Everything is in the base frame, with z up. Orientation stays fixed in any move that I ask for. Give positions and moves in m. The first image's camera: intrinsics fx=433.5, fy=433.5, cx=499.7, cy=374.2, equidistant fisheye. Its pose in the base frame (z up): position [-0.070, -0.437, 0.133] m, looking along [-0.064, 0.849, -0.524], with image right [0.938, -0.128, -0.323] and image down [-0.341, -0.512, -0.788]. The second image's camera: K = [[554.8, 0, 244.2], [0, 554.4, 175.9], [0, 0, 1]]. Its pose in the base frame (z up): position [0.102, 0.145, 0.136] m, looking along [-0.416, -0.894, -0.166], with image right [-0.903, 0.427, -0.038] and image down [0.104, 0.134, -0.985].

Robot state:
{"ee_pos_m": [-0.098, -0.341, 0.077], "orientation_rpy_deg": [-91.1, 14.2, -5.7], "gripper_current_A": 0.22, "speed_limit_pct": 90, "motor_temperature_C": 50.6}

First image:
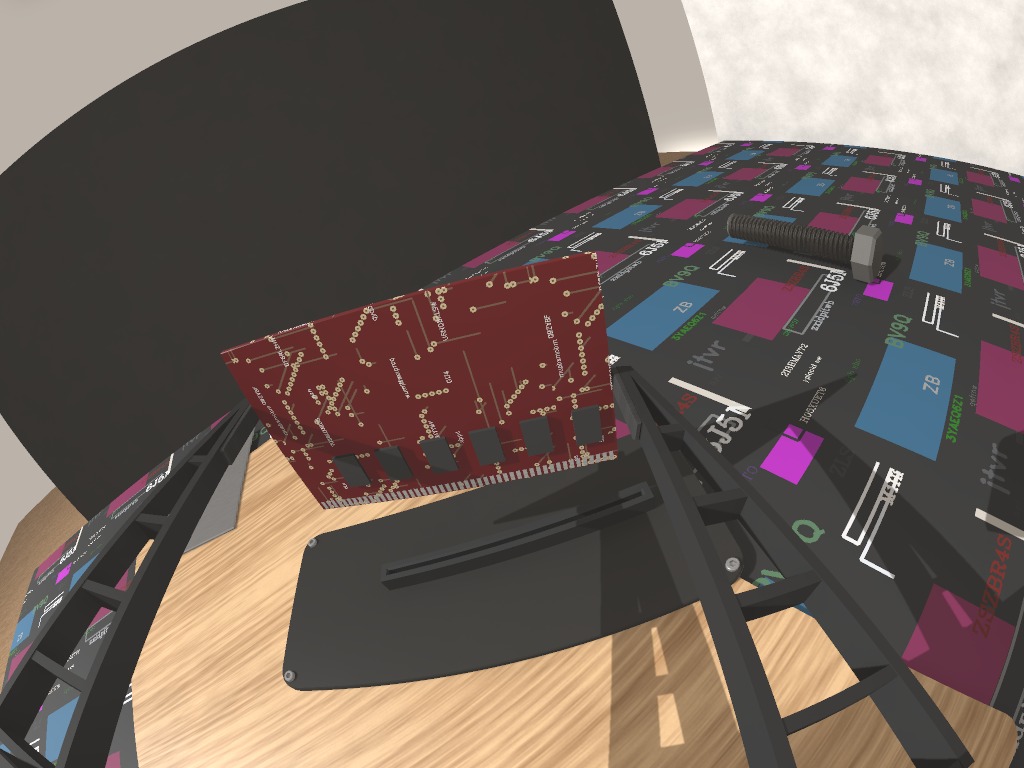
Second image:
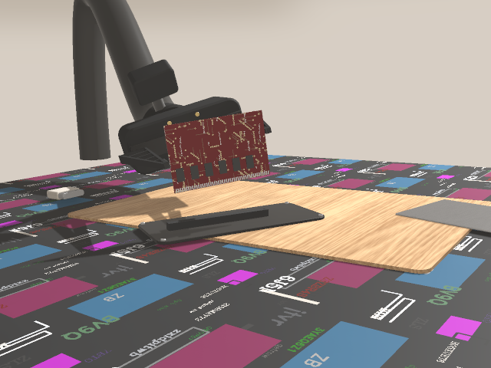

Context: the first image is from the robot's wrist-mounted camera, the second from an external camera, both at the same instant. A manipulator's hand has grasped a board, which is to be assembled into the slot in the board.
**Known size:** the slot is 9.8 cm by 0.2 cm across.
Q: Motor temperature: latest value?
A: 50.6 C
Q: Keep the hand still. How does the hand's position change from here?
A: [0.000, 0.000, 0.000]
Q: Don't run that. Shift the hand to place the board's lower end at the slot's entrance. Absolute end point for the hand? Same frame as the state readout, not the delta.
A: [-0.092, -0.342, 0.046]
